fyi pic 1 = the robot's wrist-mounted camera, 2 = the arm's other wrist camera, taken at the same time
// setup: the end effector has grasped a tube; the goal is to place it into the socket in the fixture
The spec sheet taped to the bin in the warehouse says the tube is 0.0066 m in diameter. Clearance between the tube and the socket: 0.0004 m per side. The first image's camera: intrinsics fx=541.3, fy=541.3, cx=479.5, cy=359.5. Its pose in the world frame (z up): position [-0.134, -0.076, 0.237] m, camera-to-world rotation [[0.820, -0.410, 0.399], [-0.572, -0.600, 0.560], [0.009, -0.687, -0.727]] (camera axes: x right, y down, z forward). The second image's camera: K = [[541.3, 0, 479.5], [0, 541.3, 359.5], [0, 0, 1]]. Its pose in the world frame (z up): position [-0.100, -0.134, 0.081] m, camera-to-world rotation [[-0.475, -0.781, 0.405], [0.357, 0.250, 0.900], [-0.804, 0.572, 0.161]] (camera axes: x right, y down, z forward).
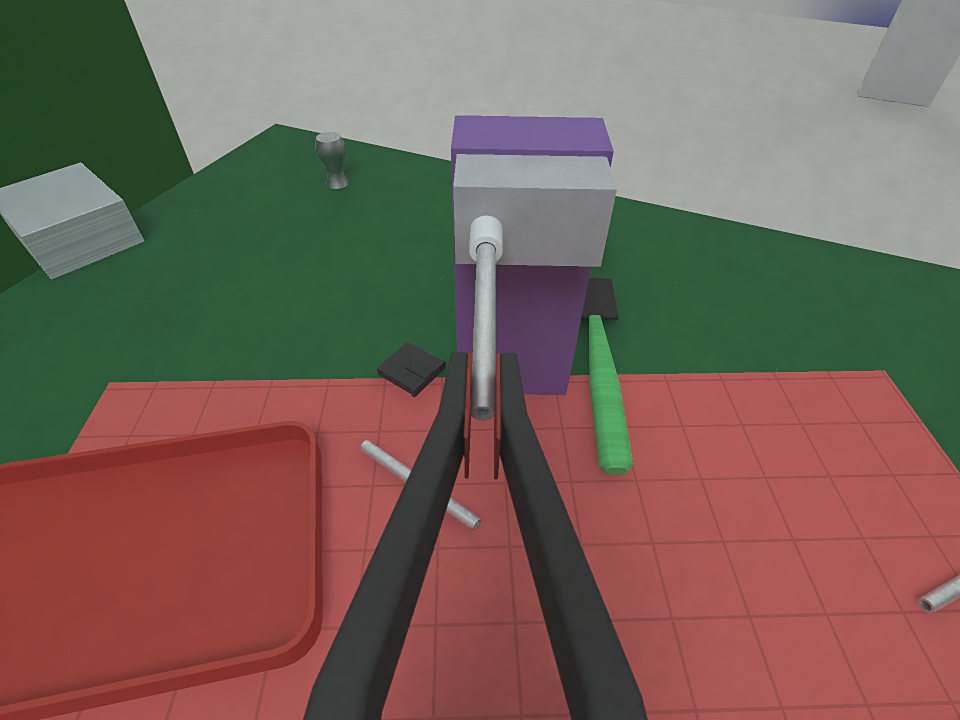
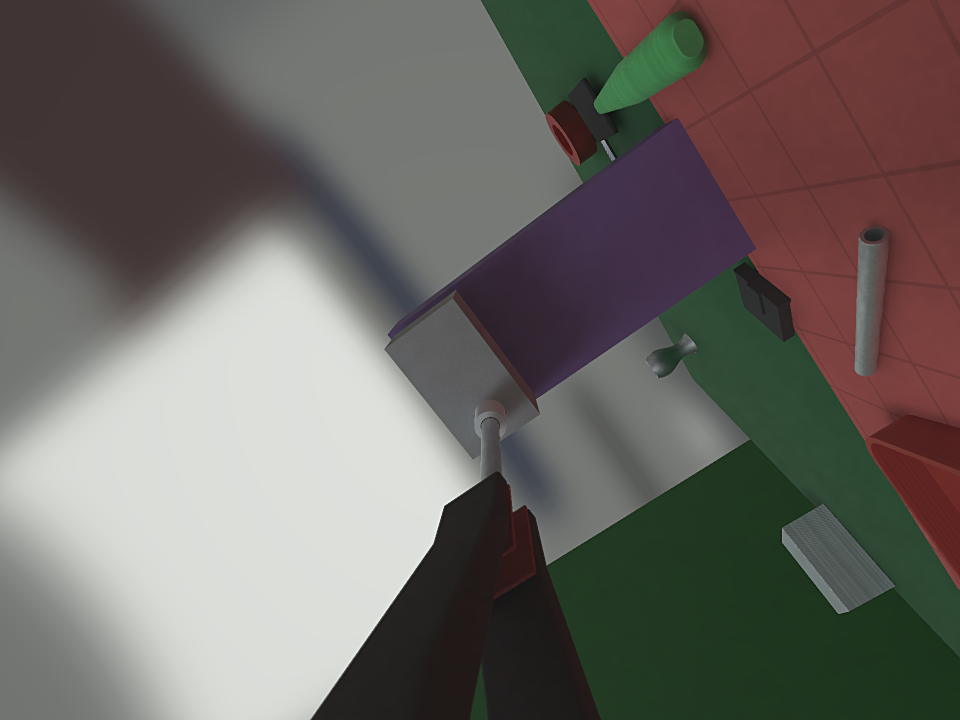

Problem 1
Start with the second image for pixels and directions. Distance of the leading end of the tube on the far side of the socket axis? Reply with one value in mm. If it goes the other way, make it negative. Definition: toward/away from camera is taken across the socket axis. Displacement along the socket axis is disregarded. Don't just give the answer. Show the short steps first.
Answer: The second image: leading end at [490, 426], socket at [490, 426]
The first image: leading end at [486, 251], socket at [485, 250]
Let g be the gap along the axis, d the offset away from the second image's camera, and s the offset to the right in the second image
s ≈ -0.1 mm
In the second image it looks 0.0 mm out along the axis: 0.37 g + 0.93 d = 0.0
In the first image it looks 0.1 mm out along the axis: 0.58 g - 0.47 d + 0.67 s = 0.1
Solving: g = 0.2 mm, d = -0.1 mm
=> -0.1
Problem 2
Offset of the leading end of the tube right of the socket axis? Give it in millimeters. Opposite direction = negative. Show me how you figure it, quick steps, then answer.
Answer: Leading end at [490, 426], socket at [490, 426]
Gap along the axis ≈ 0.2 mm
Pushed straight in, it lands at [490, 426]
Its miss has a component of 0.1 px left
Scale that way ≈ 2.7 px/mm
Offset = 0.1 / 2.7 = 0.0 mm
=> 0.0
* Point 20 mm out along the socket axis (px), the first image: [485, 286]
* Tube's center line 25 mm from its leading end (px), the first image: [485, 296]
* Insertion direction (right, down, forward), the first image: [0.02, -0.73, 0.69]
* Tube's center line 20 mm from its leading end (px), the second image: [490, 448]
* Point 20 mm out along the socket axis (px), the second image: [490, 448]
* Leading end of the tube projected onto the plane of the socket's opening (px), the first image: [486, 250]
